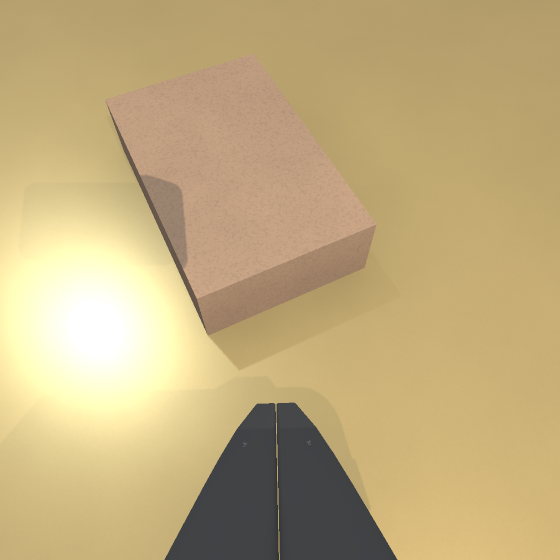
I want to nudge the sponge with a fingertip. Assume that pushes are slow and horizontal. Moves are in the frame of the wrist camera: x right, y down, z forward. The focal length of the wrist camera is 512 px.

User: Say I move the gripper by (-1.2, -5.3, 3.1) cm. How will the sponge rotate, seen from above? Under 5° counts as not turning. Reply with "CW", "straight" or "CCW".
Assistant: straight
